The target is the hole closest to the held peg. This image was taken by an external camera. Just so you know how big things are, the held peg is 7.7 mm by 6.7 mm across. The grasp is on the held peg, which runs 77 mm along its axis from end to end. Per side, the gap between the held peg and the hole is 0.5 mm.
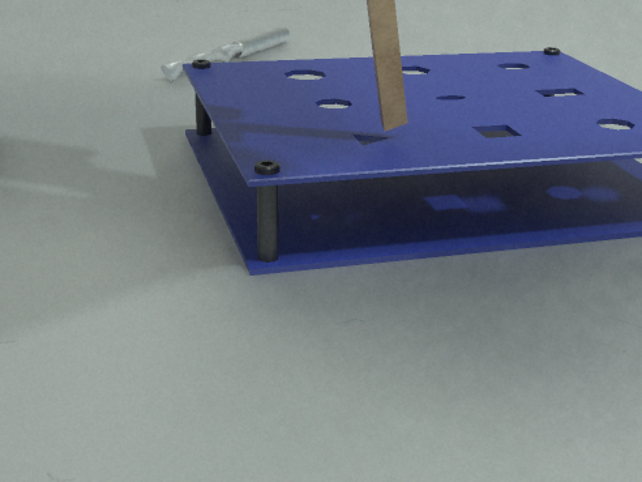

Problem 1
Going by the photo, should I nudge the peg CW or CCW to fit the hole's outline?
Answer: Nudge it 10.3° CCW.
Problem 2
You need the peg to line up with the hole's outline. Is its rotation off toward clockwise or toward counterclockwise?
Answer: It's off toward clockwise.
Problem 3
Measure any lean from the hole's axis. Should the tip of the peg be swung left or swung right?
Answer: It should be swung left.
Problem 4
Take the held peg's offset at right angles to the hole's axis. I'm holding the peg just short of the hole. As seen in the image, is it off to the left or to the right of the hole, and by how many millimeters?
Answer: To the right, 5.8 mm
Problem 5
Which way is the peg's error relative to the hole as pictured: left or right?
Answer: Right
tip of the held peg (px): [391, 125]
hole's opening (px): [368, 139]
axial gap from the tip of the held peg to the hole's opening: 3.4 mm
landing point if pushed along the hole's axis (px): [390, 138]
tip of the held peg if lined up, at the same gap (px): [368, 126]
